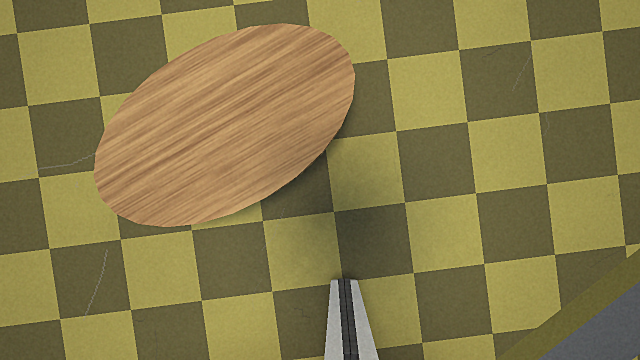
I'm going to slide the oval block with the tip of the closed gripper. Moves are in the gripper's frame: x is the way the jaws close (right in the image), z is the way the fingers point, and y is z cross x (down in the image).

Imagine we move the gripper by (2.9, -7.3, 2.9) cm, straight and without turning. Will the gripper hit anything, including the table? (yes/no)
no

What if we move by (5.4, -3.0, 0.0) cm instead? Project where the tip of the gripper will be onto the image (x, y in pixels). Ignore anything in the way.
(491, 225)
